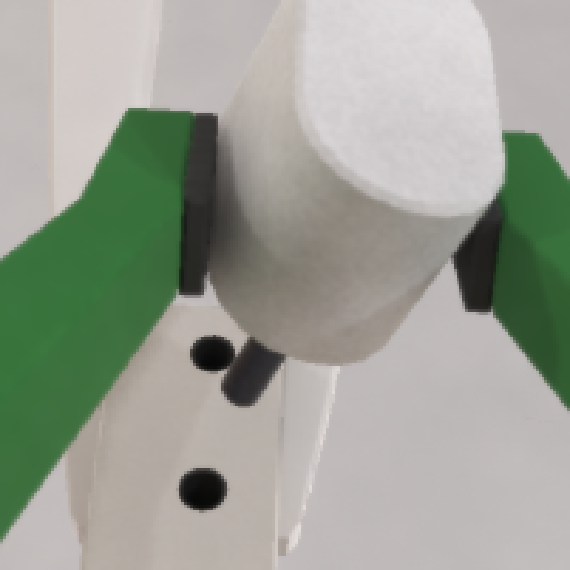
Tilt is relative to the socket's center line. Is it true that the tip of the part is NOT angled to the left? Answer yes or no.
no

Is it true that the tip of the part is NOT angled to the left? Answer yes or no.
no

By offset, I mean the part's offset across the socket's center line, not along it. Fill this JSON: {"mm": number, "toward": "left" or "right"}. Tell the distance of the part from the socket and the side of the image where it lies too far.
{"mm": 3.2, "toward": "right"}
